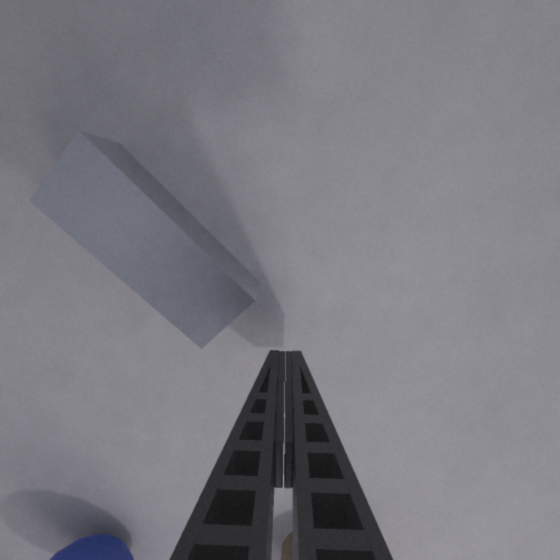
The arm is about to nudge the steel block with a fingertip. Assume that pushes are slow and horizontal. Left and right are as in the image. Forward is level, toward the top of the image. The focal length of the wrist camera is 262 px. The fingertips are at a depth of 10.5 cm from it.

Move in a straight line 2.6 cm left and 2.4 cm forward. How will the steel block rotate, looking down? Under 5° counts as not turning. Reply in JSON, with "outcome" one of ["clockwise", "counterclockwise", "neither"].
{"outcome": "neither"}

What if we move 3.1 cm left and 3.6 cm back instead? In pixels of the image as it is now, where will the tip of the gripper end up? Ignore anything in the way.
(214, 434)
